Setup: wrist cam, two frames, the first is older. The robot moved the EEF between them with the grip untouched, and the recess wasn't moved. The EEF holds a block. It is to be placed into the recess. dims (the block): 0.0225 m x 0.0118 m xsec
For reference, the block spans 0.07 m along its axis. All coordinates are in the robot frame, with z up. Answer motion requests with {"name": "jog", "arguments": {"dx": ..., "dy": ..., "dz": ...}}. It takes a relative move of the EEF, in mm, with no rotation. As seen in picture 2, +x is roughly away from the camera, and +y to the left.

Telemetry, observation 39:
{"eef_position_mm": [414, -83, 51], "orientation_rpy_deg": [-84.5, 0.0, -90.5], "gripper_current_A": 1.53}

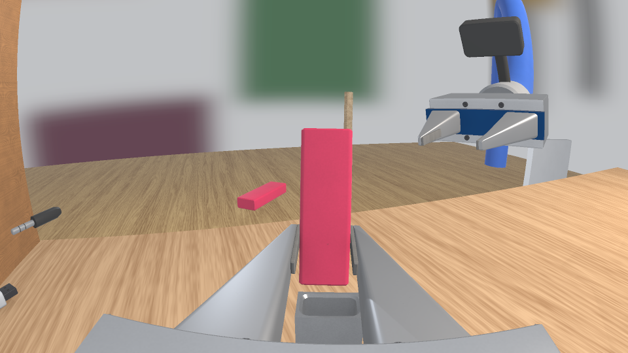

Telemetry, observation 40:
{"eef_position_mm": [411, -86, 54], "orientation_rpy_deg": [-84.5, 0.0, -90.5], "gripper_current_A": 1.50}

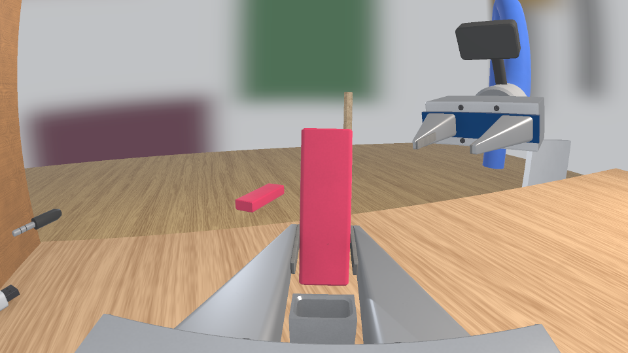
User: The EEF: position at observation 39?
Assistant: [414, -83, 51]

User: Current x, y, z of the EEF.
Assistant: [411, -86, 54]
